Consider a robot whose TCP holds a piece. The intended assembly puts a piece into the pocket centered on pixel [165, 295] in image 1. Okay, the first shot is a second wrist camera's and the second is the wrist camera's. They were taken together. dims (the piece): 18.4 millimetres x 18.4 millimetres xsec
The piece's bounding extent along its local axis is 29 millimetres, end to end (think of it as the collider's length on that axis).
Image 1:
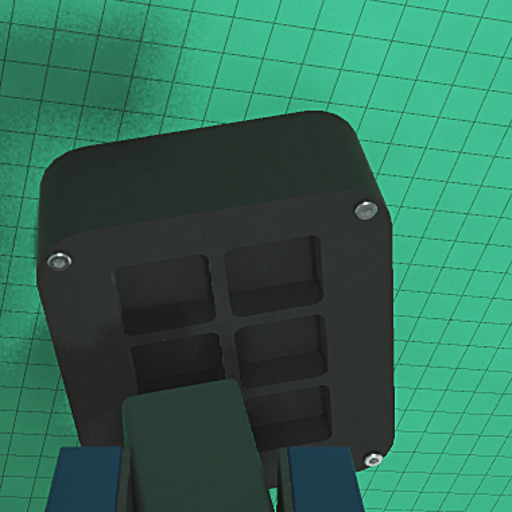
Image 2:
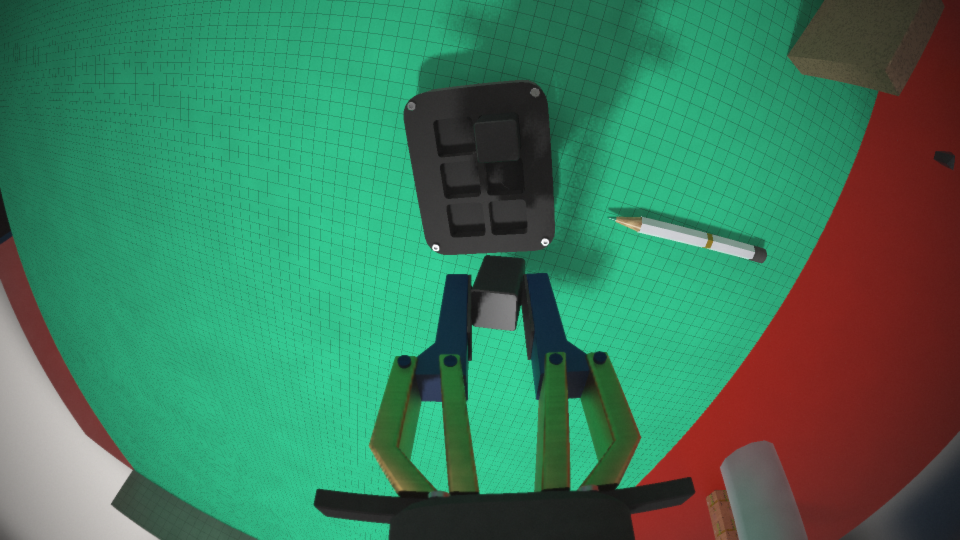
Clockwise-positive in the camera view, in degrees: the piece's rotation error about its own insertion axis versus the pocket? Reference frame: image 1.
6°

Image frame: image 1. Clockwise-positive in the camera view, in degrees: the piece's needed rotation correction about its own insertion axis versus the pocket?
-6°

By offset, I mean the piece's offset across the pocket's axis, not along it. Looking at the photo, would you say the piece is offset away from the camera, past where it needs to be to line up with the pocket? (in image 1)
No

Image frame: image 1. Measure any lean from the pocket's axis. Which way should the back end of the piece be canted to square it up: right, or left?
It should be canted left.

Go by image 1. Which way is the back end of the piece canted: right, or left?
It's canted right.

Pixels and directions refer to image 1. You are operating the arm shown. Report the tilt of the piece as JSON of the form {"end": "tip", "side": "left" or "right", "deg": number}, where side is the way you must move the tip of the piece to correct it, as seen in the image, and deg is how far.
{"end": "tip", "side": "right", "deg": 5}
